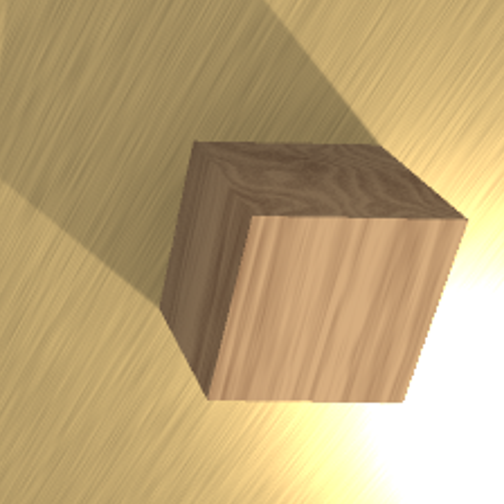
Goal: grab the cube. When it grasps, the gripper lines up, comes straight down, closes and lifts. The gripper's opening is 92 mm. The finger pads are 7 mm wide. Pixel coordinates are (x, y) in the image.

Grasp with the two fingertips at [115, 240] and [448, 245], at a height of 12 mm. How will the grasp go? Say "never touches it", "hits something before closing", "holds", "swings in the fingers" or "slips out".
holds
